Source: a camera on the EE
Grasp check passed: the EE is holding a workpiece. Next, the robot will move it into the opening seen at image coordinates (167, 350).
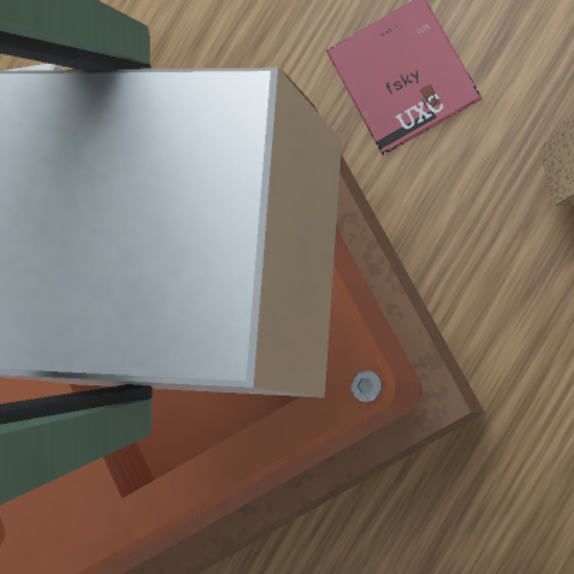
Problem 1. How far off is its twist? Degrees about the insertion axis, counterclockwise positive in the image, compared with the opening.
-32
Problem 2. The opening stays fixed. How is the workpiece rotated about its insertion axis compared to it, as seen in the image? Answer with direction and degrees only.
clockwise 32 degrees
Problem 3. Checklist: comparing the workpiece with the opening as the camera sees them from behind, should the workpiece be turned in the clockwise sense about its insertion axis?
No
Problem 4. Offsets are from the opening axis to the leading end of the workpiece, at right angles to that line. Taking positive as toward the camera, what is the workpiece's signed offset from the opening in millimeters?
+19.6 mm
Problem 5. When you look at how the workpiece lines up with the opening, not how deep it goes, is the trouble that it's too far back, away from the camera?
No
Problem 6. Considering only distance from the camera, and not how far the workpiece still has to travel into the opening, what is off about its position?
It is too close to the camera
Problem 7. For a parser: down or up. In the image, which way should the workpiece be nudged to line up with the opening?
down
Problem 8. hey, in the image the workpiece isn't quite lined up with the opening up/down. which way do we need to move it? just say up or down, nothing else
down
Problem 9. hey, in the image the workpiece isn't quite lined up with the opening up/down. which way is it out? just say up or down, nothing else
up
